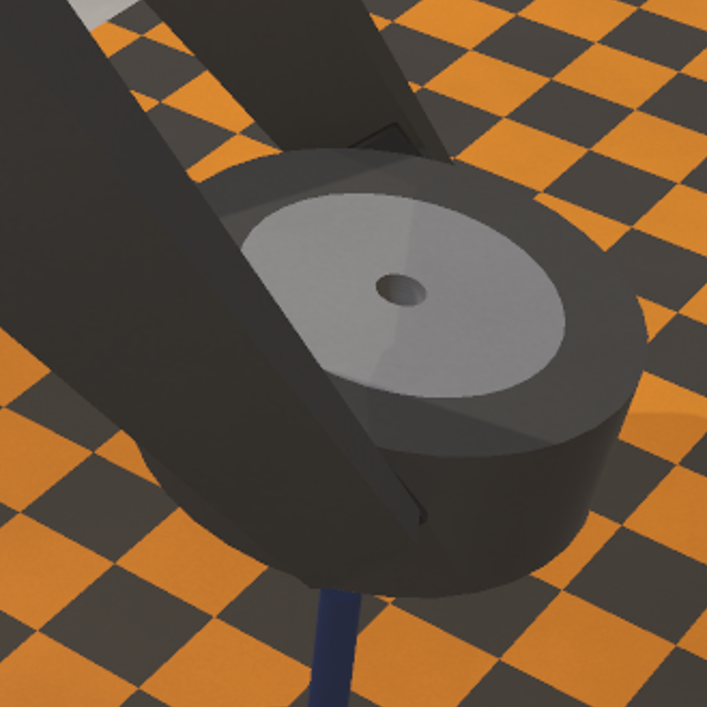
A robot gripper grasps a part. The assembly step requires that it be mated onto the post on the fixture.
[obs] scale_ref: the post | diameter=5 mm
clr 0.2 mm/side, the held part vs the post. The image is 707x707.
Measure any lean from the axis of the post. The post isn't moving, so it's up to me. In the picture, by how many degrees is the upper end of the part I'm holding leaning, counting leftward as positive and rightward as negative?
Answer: -6.9°
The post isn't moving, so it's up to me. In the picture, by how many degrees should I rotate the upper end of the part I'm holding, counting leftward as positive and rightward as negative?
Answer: 6.9°
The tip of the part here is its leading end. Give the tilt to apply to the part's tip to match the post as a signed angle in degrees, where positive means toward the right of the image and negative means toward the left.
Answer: +6.9°
